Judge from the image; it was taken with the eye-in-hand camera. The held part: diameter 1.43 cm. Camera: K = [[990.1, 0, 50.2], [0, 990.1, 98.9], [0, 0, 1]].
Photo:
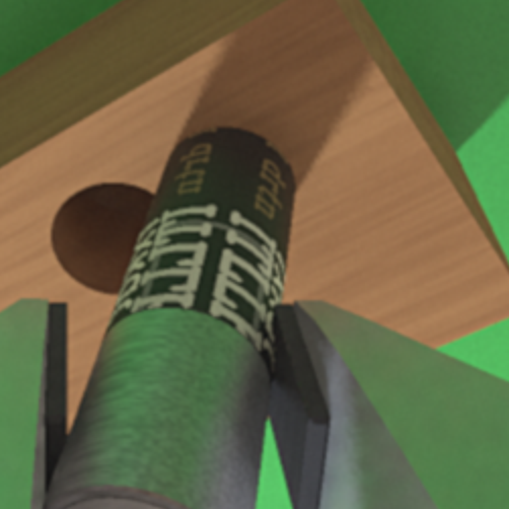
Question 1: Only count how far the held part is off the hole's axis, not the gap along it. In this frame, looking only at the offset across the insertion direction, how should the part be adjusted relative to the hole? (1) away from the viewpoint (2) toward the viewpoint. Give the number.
1
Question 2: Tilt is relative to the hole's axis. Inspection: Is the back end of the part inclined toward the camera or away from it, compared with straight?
The back end is inclined 2° away from the camera.
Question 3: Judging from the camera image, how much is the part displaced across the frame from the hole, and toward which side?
12 mm toward the right
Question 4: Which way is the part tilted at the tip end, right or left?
Right
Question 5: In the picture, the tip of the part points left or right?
right
